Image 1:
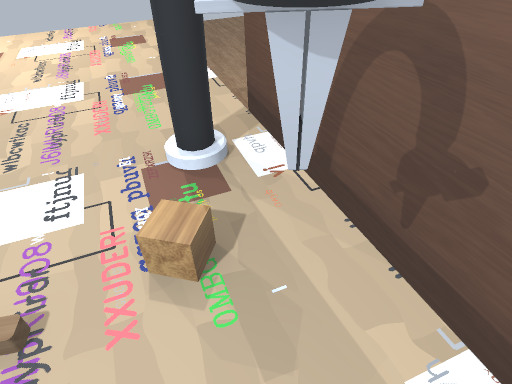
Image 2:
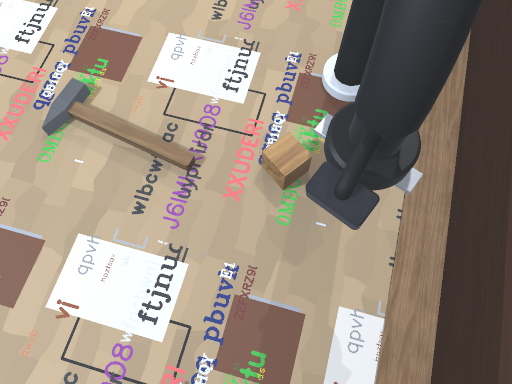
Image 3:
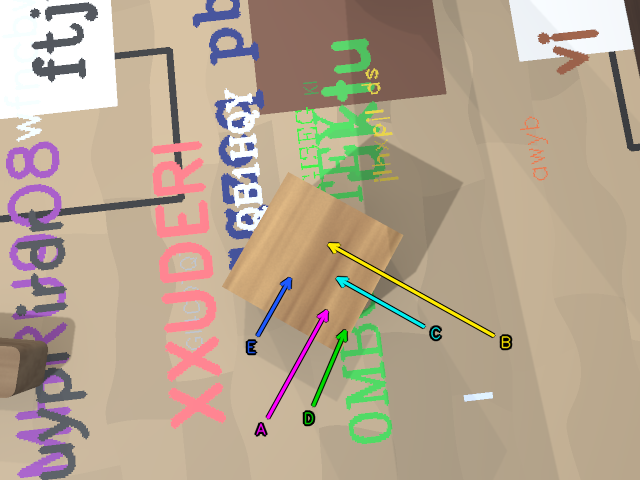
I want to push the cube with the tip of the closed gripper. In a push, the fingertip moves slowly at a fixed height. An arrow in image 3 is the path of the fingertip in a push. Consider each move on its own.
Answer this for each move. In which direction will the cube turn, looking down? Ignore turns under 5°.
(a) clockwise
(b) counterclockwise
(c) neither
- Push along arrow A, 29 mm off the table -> b
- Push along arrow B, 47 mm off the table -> b
